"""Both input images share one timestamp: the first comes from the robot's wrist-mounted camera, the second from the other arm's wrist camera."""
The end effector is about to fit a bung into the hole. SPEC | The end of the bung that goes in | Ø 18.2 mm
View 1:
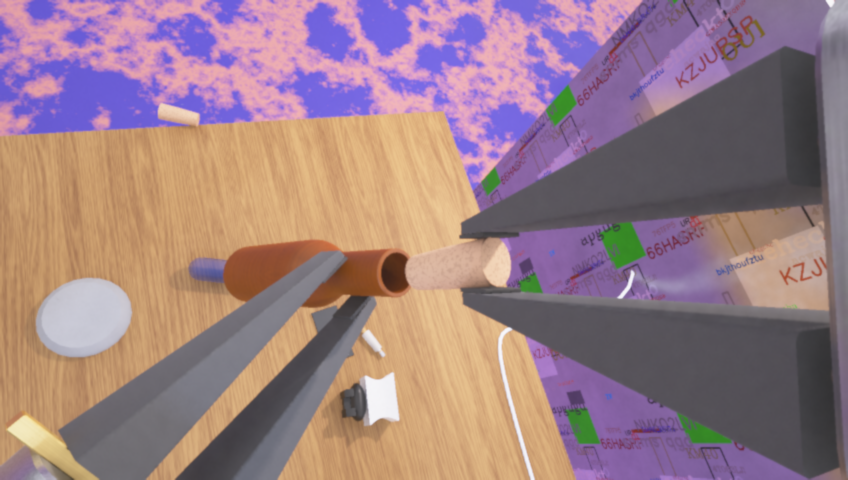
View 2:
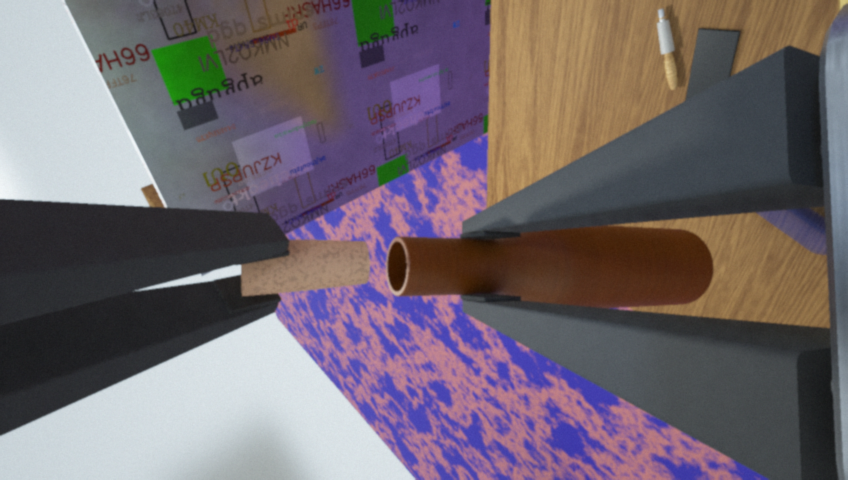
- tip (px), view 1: (418, 272)
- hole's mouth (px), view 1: (397, 272)
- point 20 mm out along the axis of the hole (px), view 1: (427, 272)
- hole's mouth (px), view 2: (396, 266)
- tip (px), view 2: (364, 262)
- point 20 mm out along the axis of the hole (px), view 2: (345, 266)
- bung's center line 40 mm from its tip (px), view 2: (249, 267)
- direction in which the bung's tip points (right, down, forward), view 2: [0.94, -0.03, 0.35]
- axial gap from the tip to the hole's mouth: 12 mm
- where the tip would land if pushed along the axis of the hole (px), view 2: (395, 262)
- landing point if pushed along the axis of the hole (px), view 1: (400, 272)
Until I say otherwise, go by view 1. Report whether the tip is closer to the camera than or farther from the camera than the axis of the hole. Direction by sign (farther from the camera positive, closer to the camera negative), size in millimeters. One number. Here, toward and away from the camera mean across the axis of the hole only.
2
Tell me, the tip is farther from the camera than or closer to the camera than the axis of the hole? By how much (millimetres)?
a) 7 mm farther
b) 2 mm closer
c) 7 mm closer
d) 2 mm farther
d
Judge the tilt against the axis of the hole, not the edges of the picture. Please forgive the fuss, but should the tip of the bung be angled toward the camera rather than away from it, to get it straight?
No
